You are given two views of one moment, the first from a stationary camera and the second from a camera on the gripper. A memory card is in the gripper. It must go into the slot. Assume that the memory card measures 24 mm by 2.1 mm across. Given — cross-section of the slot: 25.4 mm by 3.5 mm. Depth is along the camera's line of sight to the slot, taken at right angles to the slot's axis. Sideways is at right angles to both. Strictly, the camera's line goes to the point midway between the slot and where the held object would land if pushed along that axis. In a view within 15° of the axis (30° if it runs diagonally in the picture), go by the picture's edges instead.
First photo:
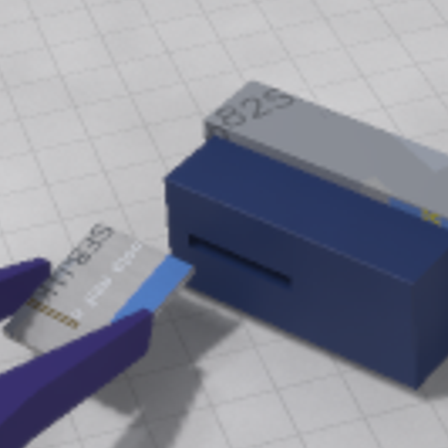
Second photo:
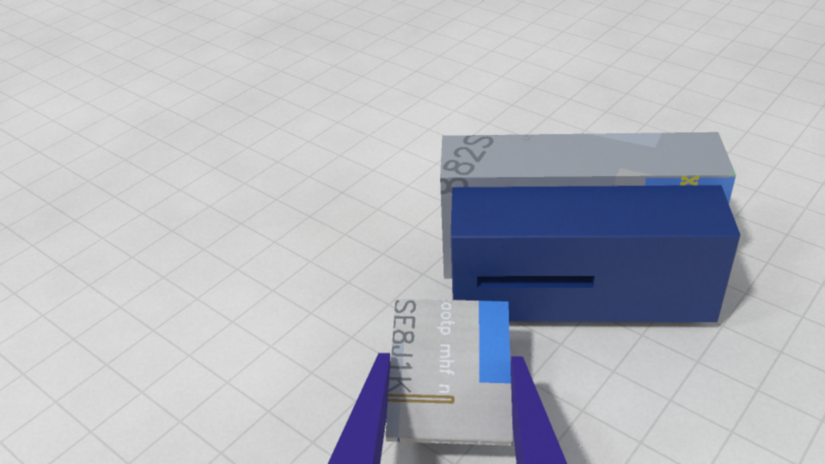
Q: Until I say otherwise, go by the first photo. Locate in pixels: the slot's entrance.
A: (238, 261)
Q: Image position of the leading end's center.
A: (146, 246)
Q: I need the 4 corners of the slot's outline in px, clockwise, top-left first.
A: (187, 232), (290, 277), (291, 291), (188, 246)
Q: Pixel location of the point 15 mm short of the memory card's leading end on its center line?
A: (101, 297)
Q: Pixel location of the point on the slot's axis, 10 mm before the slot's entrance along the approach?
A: (208, 289)
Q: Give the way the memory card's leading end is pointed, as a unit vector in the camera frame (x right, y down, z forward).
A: [0.60, -0.54, 0.60]
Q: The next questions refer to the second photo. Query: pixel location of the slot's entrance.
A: (535, 281)
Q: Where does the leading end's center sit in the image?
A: (451, 302)
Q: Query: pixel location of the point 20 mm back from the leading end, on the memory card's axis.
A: (449, 385)
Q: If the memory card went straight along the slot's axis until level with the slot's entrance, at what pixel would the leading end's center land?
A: (452, 280)
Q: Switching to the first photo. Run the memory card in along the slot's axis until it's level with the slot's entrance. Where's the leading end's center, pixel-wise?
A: (167, 229)
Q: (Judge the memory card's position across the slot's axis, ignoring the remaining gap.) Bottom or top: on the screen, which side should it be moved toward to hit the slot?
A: bottom
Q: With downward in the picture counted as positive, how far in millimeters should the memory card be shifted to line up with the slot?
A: +14 mm
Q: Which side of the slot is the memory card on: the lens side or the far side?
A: the far side
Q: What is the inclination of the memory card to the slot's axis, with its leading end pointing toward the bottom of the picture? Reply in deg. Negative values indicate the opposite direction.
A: -6
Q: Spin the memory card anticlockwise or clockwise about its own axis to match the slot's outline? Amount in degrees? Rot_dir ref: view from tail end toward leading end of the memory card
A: anticlockwise, 2 degrees
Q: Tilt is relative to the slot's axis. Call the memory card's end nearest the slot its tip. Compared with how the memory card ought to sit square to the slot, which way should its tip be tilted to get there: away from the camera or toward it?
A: Away from the camera
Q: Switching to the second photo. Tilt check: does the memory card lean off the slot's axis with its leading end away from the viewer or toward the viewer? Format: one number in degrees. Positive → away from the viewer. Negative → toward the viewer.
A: -10
